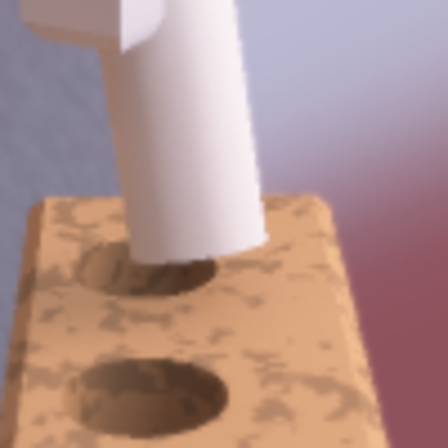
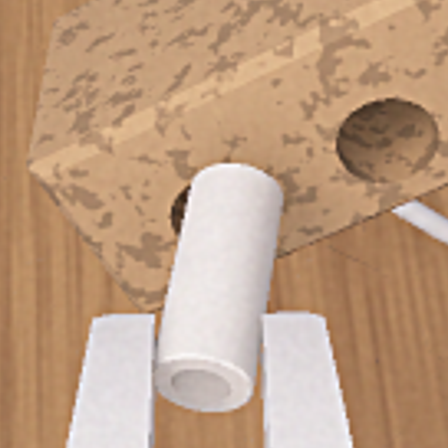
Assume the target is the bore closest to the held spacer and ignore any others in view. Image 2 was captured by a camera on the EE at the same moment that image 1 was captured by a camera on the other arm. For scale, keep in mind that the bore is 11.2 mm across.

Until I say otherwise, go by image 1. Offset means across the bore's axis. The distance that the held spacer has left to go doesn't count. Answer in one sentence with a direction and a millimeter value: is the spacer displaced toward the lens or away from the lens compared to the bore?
It is displaced 4.2 mm toward the lens.

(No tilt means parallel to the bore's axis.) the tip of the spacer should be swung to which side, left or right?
left

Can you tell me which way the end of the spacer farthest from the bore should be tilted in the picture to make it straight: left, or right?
Right

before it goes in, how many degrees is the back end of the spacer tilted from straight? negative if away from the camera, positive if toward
-15°

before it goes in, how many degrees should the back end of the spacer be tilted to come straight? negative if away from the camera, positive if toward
+15°

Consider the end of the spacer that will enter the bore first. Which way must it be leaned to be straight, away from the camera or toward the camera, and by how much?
Away from the camera, 15°

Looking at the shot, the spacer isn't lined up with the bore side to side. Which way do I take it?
Left

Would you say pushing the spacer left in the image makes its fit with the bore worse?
No
